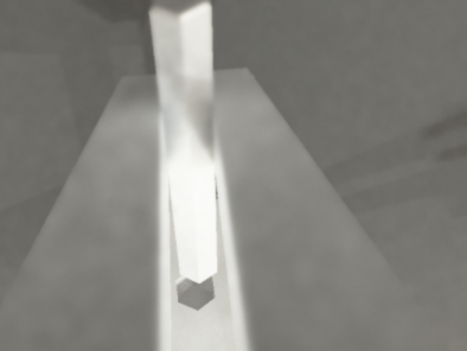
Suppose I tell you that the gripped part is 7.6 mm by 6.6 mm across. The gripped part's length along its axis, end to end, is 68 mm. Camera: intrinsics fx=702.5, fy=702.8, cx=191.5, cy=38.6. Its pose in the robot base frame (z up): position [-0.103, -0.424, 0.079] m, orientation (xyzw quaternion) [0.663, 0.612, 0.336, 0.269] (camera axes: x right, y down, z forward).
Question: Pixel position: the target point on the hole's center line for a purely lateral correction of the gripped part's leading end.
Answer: (193, 260)
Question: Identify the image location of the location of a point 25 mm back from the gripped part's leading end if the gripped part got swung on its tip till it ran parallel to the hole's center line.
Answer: (194, 201)
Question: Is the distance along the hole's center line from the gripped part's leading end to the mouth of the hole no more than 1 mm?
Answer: No
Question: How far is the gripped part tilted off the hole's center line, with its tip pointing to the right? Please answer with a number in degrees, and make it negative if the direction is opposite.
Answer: 1
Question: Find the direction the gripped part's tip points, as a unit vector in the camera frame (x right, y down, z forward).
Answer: [0.04, 0.67, 0.74]
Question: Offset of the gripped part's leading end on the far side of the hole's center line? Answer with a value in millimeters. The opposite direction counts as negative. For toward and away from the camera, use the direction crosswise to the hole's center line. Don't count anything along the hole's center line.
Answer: -1
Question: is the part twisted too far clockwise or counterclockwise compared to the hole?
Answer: clockwise
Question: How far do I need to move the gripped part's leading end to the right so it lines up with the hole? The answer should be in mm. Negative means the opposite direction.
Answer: -1
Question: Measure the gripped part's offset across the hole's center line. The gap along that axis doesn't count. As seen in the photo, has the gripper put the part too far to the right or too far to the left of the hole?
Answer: It has put it too far to the right.
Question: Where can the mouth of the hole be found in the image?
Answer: (195, 289)
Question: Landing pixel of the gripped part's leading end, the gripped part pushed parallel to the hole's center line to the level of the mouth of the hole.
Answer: (199, 292)
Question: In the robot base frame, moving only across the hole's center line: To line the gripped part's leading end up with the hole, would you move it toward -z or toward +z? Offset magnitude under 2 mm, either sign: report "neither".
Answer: neither
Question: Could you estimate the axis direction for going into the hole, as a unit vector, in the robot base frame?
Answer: [1.00, 0.00, 0.00]
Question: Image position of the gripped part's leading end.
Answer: (197, 264)
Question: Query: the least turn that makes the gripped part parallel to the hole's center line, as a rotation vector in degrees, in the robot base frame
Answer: [0, 3, 0]
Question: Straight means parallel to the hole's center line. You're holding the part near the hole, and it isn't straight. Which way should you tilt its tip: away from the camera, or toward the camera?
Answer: away
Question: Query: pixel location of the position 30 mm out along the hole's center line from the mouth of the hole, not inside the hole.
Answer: (191, 224)
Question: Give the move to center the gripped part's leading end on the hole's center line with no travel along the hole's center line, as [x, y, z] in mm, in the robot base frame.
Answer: [0.0, -0.7, -0.7]
